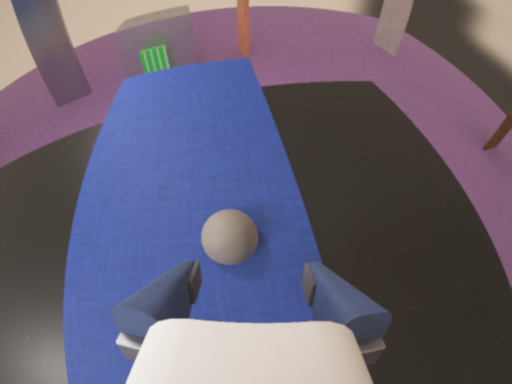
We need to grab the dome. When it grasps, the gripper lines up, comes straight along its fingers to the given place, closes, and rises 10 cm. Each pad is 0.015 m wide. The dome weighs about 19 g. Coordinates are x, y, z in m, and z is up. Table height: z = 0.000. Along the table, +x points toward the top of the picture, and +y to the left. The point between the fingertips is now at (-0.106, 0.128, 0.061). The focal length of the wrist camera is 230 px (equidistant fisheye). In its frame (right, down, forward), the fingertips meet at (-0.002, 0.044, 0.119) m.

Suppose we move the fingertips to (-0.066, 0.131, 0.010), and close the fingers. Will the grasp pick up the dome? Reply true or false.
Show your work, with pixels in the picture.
Open fingertips: (214, 238) and (282, 239)
Their height above the table: 0.010 m
Way in: a finger hits the dome at (211, 249).
Answer: false

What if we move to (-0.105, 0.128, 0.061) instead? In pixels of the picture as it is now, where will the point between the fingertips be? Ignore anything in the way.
(252, 272)

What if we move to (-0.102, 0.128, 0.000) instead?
(251, 285)
